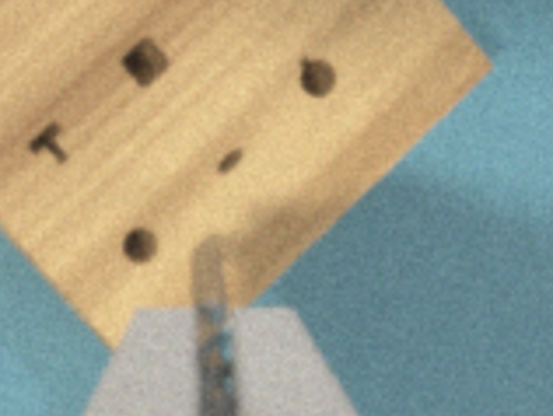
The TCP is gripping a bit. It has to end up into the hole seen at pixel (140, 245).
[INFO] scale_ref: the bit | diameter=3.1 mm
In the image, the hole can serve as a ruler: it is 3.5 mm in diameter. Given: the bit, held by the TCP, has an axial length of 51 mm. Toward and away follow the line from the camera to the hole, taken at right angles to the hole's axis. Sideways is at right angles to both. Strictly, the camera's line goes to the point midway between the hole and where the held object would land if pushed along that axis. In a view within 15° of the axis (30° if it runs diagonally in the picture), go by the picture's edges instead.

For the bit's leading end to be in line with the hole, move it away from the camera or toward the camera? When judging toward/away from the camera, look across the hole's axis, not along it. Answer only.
toward
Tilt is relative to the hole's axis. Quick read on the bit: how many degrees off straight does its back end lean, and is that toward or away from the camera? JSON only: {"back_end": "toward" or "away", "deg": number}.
{"back_end": "toward", "deg": 11}
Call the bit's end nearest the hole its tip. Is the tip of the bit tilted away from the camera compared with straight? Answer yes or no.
yes
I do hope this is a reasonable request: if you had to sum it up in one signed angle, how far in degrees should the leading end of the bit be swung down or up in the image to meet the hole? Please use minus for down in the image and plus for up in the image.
-12°
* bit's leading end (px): [205, 256]
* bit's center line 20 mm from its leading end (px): [210, 310]
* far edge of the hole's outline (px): [156, 252]
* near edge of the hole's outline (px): [124, 238]
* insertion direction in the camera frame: [-0.25, 0.00, 0.97]
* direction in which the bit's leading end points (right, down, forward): [0.00, -0.11, 0.99]
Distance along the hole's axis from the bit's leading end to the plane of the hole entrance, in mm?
Unclear from nearly end-on: roughly 0 to 10 mm. A look from the side would settle it.
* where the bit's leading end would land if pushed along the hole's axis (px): [196, 252]
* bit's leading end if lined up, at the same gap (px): [148, 249]
